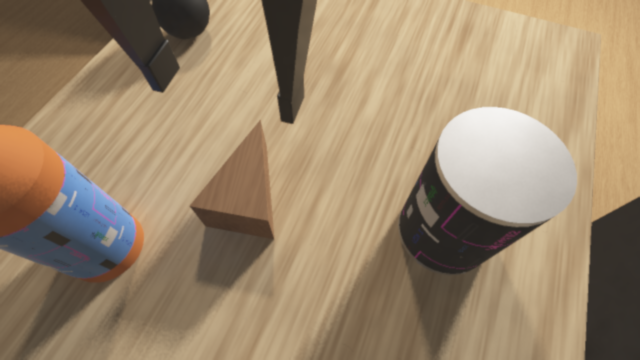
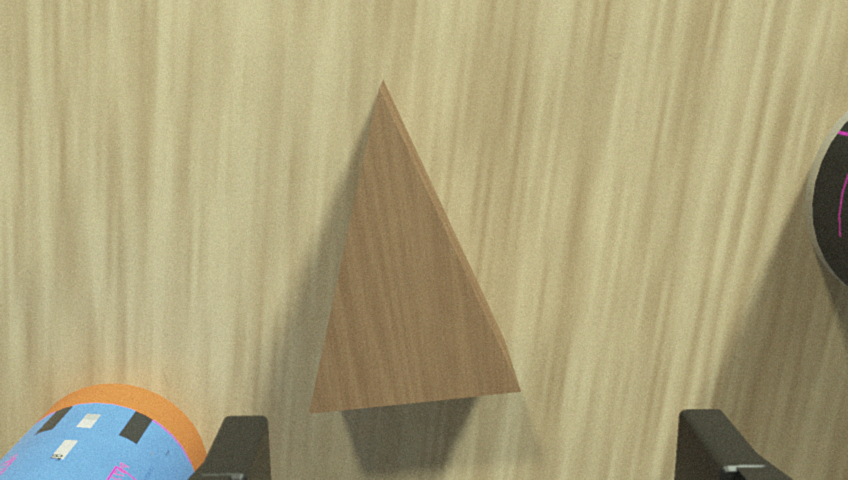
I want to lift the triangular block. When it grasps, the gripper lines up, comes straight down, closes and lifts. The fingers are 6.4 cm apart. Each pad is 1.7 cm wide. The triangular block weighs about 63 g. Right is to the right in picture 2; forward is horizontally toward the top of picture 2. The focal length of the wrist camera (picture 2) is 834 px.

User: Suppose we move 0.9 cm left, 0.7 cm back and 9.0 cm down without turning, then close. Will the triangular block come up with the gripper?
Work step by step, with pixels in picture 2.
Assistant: Open fingertips: (290, 322) and (531, 319)
Their height above the table: 4.4 cm
Way in: clear.
Between the pads: nothing. They close 0.3 cm short of it.
Answer: No
